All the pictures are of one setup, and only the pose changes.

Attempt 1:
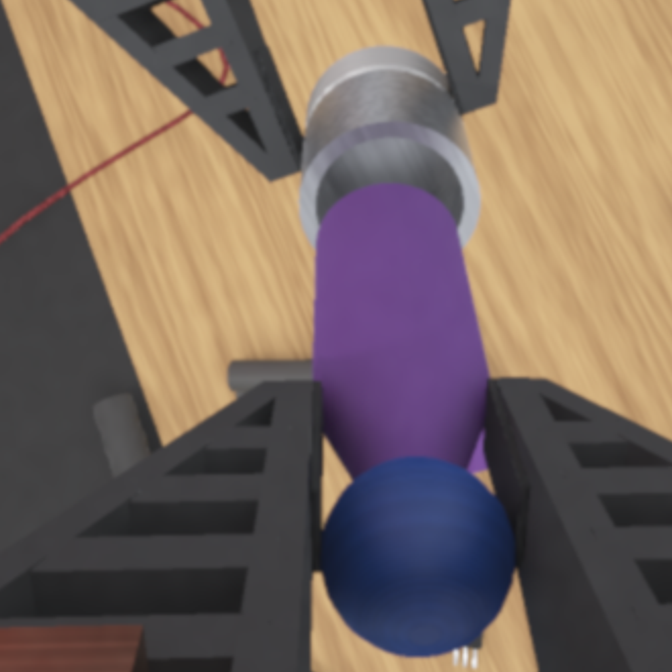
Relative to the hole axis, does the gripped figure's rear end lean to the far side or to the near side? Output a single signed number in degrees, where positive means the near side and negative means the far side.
0.1
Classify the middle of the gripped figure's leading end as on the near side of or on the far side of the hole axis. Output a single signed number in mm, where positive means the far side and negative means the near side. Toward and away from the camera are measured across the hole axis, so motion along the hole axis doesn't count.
0
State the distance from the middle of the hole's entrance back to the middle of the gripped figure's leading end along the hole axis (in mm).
10 mm

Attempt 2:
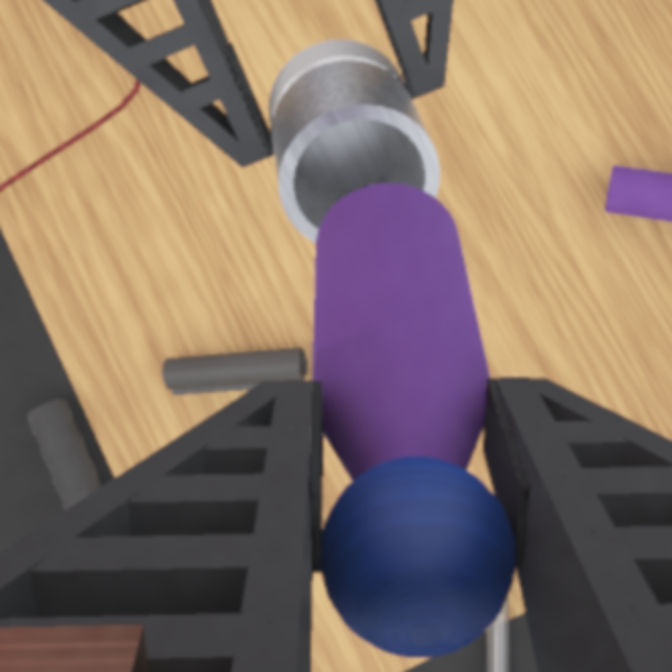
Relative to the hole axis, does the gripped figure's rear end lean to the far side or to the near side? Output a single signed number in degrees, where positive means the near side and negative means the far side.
1.6
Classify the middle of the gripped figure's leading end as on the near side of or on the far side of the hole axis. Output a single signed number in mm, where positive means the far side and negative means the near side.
-4
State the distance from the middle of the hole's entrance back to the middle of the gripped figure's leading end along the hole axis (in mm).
26 mm

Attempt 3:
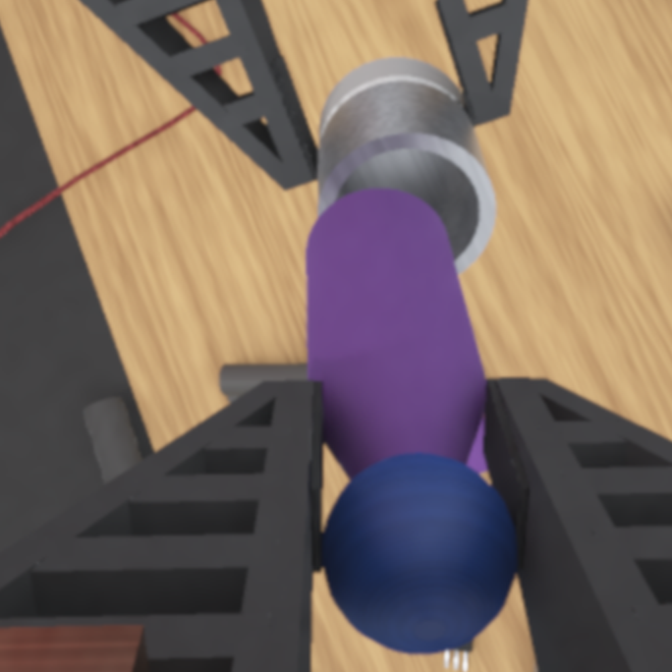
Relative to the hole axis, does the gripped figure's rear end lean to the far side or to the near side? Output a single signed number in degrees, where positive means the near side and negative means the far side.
1.1
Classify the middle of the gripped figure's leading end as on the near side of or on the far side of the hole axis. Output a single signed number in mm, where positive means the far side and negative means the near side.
-2
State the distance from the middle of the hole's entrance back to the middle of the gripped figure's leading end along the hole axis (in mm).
11 mm

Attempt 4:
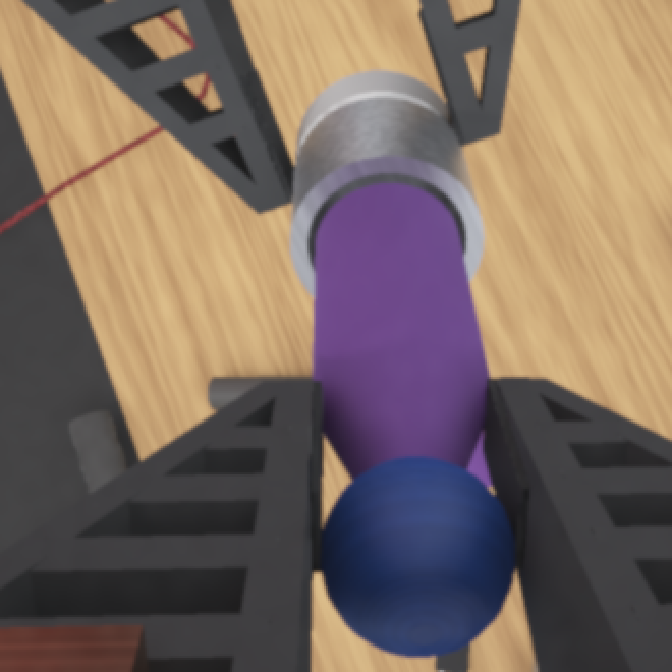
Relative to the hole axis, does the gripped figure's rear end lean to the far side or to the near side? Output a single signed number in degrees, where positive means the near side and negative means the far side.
0.0
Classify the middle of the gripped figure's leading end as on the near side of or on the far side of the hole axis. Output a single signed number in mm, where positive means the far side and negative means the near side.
0
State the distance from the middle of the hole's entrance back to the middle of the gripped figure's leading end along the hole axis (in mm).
0 mm

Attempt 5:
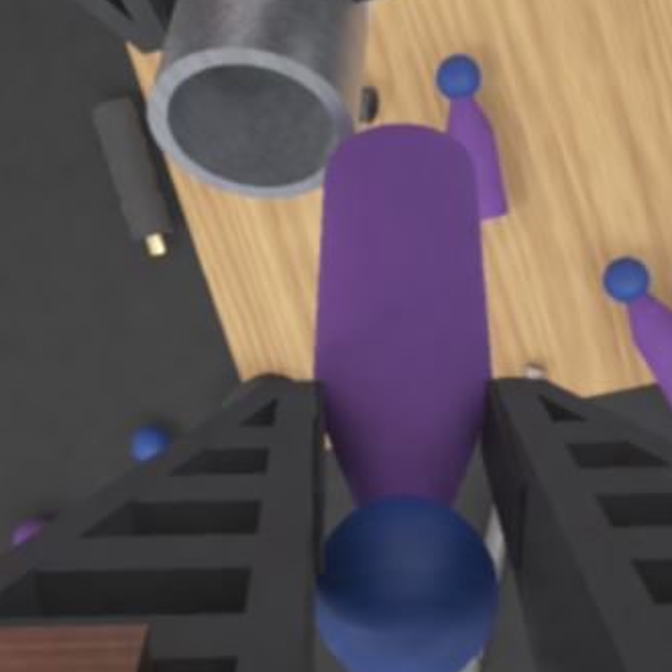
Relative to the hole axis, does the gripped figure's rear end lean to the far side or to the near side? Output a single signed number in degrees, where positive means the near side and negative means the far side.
4.5
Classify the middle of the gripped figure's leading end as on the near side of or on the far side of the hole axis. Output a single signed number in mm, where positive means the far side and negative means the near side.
1
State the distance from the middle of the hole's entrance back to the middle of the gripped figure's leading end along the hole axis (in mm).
3 mm

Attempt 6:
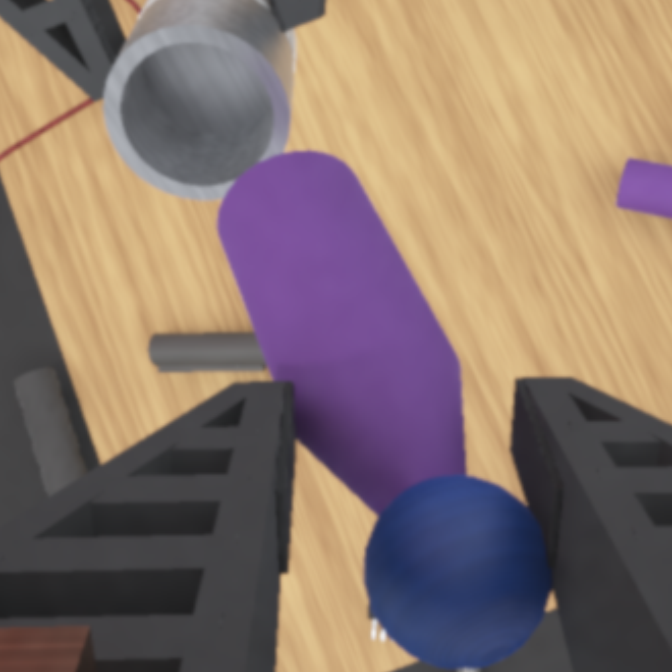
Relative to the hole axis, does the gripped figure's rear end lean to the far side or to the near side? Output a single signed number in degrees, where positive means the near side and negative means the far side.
-7.2
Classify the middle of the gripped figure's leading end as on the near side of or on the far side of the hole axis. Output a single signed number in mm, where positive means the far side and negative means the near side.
2
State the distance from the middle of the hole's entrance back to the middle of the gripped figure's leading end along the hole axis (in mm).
17 mm

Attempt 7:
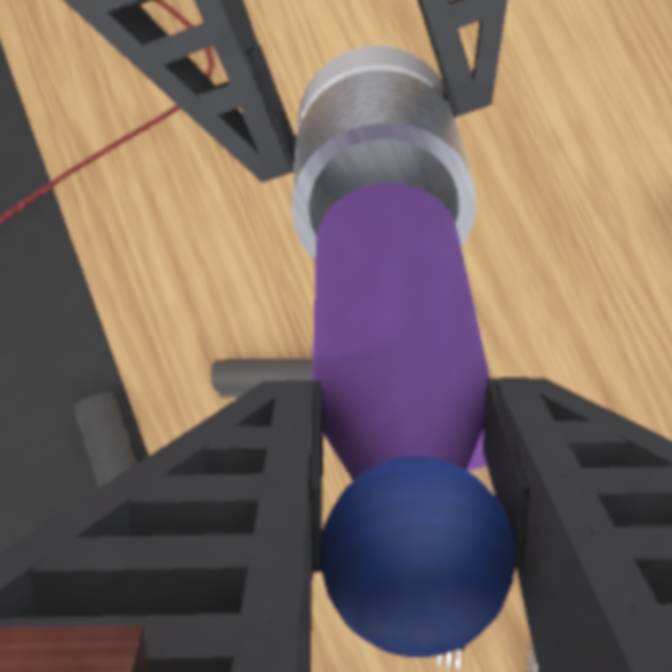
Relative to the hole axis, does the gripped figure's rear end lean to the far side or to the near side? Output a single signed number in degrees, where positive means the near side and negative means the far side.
0.3
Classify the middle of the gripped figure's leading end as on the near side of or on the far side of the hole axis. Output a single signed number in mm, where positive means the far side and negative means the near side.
0
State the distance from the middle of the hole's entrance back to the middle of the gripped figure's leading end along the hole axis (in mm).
9 mm

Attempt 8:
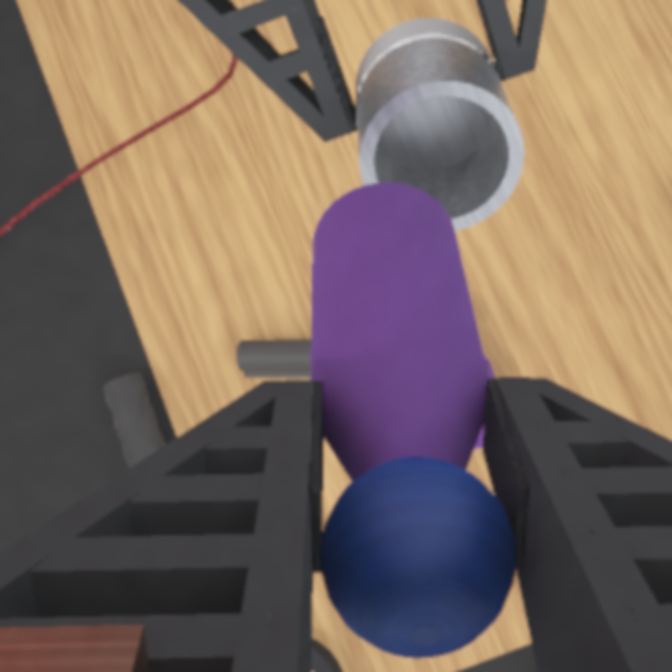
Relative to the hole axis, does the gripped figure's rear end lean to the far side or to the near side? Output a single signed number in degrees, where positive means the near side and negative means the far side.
-0.2
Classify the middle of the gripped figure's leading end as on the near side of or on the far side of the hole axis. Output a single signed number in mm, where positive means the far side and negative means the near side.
-2
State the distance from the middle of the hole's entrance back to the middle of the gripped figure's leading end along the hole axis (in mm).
25 mm
